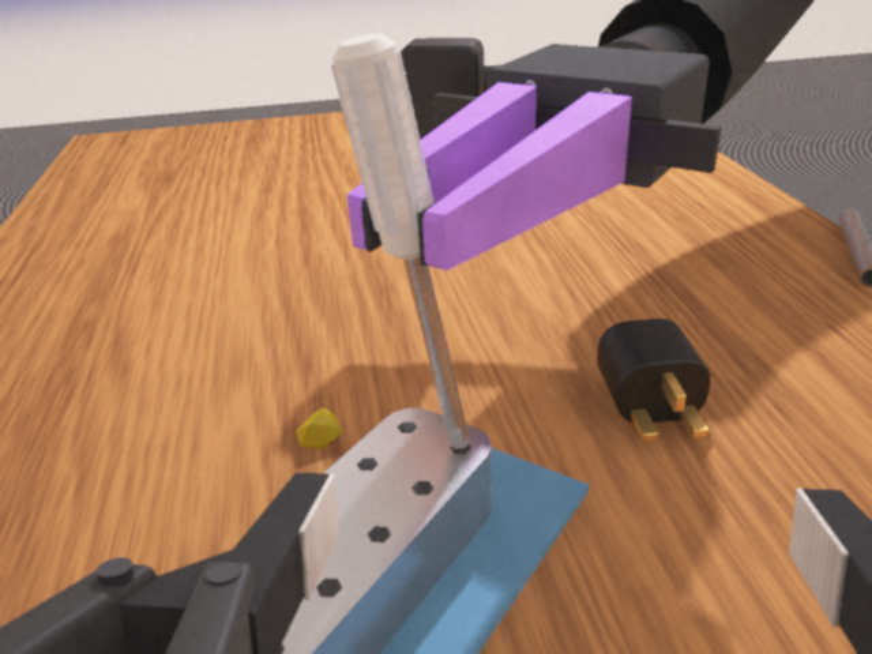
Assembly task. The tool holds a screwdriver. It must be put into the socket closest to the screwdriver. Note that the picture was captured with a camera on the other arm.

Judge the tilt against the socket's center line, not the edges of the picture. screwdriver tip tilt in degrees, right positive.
9
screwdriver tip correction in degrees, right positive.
-9
